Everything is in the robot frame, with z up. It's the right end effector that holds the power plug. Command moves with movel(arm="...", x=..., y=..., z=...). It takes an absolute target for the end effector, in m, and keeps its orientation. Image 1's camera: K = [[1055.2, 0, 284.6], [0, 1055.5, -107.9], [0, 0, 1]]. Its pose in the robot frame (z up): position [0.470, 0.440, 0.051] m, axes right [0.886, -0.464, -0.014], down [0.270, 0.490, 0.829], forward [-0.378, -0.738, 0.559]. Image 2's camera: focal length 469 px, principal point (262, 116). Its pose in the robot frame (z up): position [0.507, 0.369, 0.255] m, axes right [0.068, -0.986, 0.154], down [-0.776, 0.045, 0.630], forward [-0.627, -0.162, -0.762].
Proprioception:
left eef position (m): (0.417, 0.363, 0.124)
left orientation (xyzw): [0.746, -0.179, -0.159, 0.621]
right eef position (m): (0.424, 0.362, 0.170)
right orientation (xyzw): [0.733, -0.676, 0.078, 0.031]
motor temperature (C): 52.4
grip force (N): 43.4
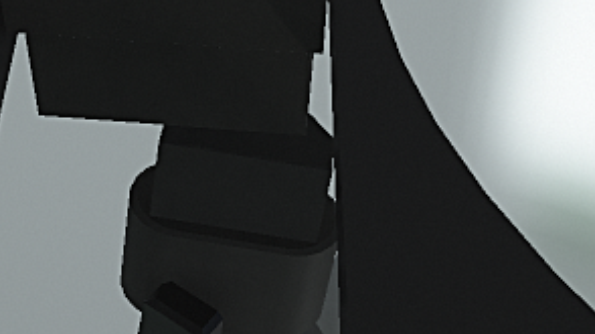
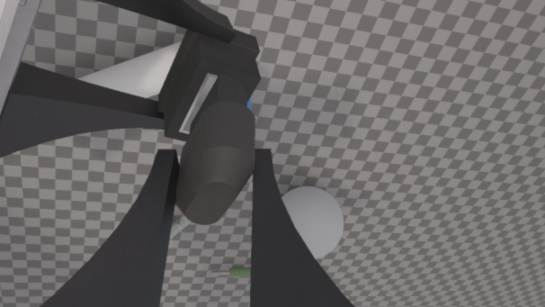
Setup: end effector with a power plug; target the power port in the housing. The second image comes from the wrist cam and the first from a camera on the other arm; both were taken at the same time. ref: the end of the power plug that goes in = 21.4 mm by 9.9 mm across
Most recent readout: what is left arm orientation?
[0.746, -0.179, -0.159, 0.621]
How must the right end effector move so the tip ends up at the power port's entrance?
movel(arm="right", x=0.416, y=0.364, z=0.161)
